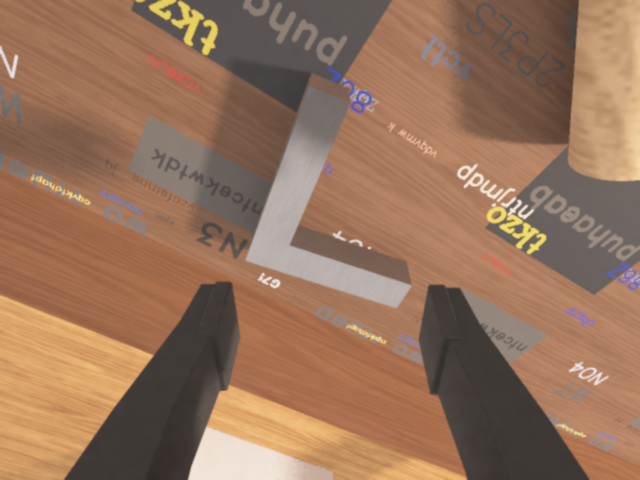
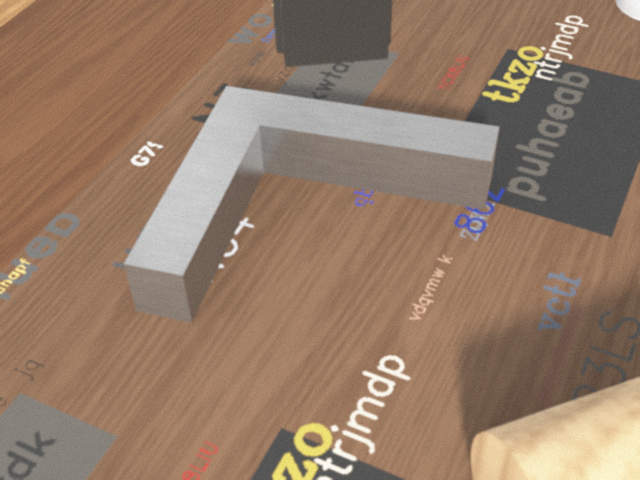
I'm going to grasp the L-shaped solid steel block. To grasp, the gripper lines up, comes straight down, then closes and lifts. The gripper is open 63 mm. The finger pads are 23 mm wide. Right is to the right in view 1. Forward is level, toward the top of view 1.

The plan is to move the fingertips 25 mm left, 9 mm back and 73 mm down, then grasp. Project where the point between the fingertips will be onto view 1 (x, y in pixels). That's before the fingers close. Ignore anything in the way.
[280, 218]

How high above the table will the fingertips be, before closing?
12 mm

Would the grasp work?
Yes
